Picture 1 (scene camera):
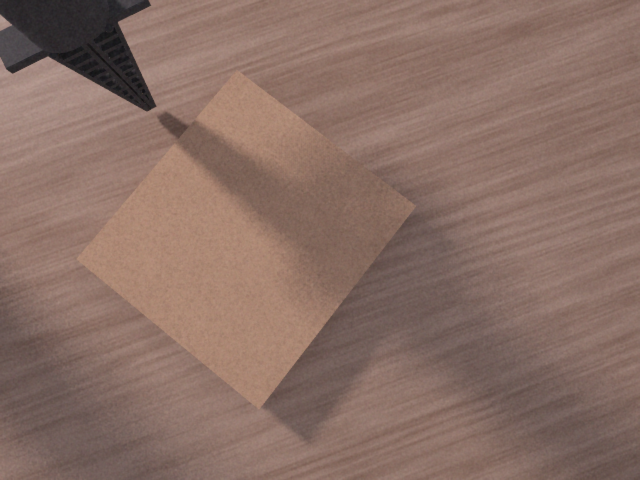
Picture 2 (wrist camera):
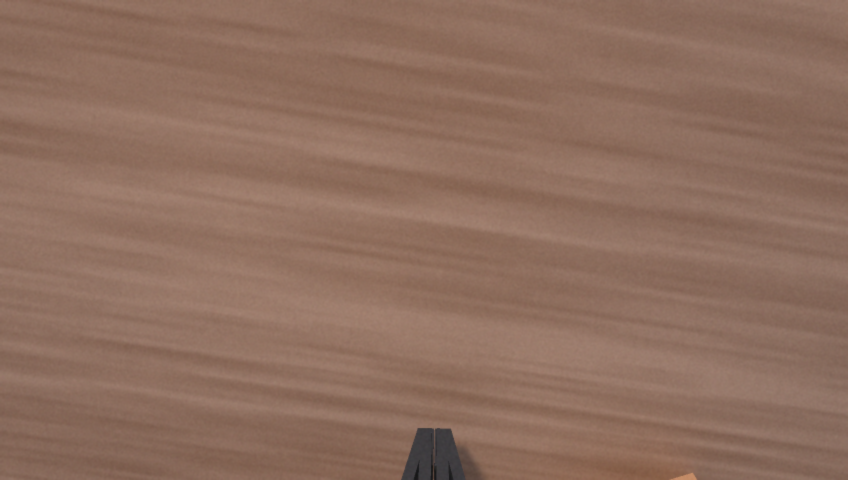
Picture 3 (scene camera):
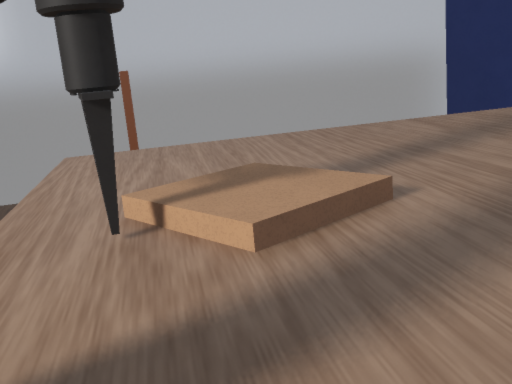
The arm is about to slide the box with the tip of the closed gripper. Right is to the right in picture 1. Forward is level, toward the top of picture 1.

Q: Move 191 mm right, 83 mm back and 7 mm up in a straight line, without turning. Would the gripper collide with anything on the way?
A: Yes
